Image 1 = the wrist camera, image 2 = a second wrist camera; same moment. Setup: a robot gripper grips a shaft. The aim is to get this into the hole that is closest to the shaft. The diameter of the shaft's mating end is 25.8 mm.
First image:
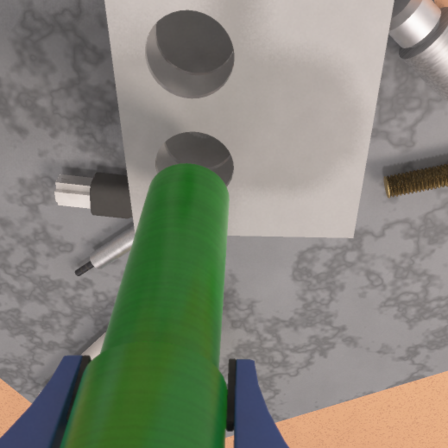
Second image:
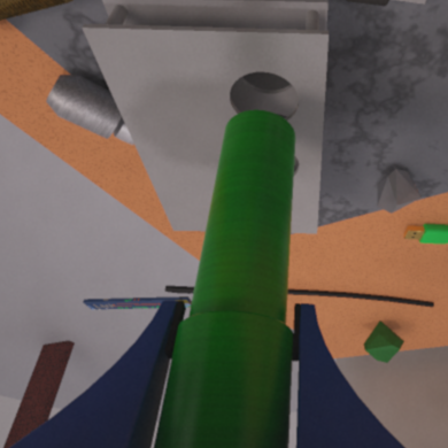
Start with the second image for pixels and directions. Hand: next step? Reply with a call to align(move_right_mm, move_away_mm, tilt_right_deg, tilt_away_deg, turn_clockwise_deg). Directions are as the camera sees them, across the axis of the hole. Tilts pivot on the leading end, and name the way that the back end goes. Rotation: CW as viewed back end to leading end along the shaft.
align(-0.1, 0.1, 0, 0, 0)

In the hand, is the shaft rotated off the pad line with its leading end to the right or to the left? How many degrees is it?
0°
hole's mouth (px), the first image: [194, 167]
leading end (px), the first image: [188, 198]
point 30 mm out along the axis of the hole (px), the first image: [185, 217]
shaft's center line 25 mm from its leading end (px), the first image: [180, 248]
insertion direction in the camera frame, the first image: [0.00, -0.58, 0.81]
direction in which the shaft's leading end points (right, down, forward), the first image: [0.00, -0.58, 0.81]
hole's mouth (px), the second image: [264, 100]
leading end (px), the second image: [260, 136]
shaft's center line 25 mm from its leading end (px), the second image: [253, 191]
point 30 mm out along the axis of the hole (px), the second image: [257, 157]
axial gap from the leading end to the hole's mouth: 20 mm
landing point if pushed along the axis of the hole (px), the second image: [264, 100]
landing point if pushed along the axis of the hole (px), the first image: [194, 167]
